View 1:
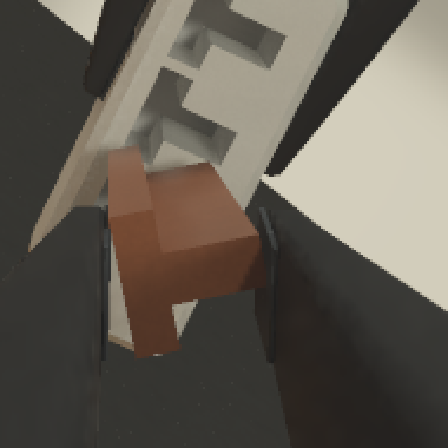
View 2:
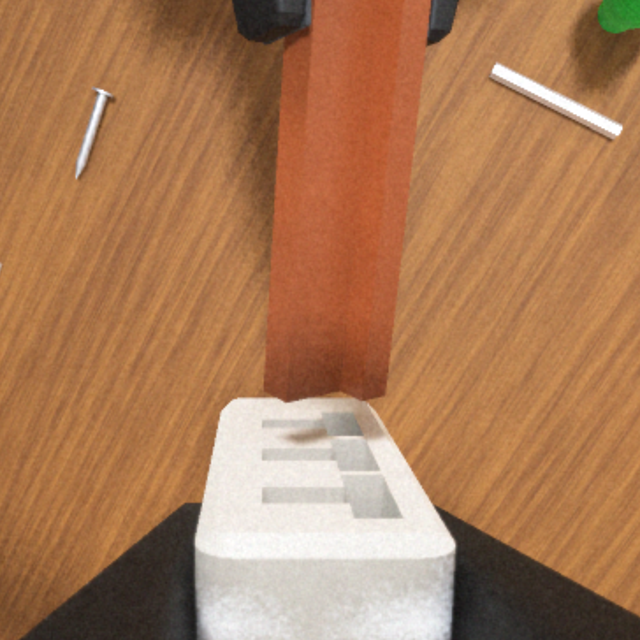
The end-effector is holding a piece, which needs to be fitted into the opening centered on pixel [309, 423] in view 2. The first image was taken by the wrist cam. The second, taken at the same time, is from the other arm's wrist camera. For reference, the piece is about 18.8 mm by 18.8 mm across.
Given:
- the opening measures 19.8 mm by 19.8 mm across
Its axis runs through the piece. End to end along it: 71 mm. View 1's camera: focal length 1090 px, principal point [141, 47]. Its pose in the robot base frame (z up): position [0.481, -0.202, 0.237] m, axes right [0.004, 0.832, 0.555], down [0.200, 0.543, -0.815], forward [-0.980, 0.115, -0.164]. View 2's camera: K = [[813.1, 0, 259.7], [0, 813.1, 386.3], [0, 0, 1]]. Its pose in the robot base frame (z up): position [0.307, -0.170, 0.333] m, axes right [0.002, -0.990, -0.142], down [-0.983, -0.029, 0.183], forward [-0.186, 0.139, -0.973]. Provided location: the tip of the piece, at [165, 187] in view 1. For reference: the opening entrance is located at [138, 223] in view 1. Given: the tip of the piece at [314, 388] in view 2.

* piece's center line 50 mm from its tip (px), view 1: [182, 240]
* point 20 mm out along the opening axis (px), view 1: [139, 260]
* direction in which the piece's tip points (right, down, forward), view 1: [-0.03, -0.03, 1.00]
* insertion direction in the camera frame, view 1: [-0.01, -0.19, 0.98]
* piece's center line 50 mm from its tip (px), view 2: [337, 107]
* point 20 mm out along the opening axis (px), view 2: [311, 326]
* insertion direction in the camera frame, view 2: [0.00, 0.98, 0.20]
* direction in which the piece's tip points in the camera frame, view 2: [-0.05, 0.94, 0.35]
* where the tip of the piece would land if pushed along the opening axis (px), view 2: [313, 439]
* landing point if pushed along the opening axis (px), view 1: [163, 172]

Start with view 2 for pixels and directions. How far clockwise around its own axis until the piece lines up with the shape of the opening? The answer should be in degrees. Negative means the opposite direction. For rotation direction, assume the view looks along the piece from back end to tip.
36

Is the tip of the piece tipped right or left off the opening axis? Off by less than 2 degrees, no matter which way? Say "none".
left

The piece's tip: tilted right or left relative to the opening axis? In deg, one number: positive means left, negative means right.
4

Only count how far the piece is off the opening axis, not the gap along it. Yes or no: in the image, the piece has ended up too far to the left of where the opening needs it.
No

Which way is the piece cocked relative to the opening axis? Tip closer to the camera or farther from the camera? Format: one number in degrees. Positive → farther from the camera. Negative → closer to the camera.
8

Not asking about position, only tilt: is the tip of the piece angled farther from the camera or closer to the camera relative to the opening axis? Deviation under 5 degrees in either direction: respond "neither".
farther

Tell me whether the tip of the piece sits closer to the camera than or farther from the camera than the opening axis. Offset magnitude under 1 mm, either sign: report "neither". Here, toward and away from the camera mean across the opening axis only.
closer

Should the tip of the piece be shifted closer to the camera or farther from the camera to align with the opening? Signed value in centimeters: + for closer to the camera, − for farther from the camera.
-1.2

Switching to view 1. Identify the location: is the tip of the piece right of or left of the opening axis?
right

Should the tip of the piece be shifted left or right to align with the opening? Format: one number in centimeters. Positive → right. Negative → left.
-0.6
